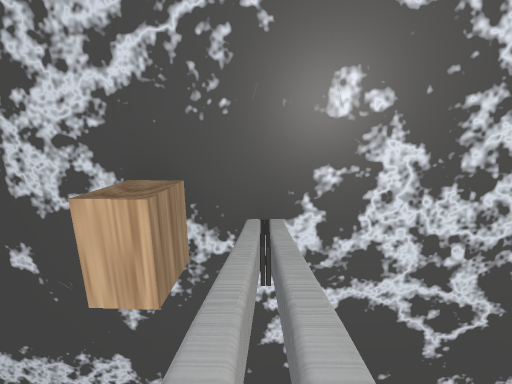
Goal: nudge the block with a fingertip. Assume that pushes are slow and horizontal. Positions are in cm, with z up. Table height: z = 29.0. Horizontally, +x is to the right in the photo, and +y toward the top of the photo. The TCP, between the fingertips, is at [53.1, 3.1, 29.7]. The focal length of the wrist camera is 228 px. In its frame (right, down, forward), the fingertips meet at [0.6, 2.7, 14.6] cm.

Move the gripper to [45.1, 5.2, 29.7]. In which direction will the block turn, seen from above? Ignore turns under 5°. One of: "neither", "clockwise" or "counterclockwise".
counterclockwise

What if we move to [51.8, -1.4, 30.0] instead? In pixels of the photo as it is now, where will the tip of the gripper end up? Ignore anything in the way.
[245, 297]

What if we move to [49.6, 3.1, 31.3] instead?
[204, 244]

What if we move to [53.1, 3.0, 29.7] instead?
[265, 234]
